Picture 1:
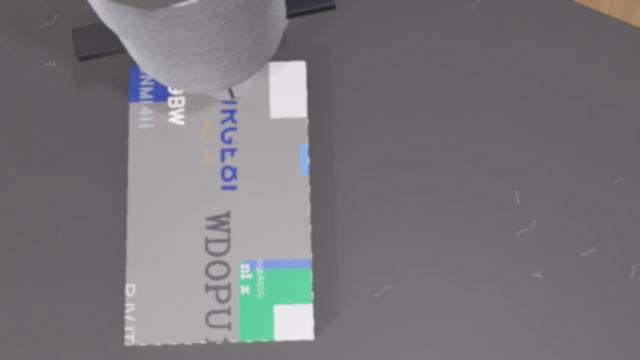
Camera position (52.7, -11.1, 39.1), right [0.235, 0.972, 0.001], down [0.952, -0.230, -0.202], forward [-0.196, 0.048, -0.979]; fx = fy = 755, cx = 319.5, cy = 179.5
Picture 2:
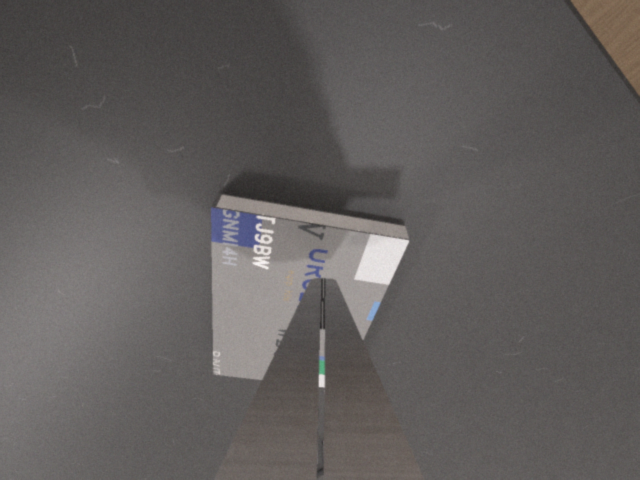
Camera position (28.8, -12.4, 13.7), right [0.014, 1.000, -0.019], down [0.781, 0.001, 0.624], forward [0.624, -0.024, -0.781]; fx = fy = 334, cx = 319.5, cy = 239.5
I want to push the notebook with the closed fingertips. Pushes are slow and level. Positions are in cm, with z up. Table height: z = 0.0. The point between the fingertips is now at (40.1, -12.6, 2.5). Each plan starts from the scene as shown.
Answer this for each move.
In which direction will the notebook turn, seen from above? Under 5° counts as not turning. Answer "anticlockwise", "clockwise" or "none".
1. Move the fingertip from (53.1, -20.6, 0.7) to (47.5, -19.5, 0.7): clockwise
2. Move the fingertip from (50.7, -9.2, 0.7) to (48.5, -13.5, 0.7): clockwise
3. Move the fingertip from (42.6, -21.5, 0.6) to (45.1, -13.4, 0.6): none
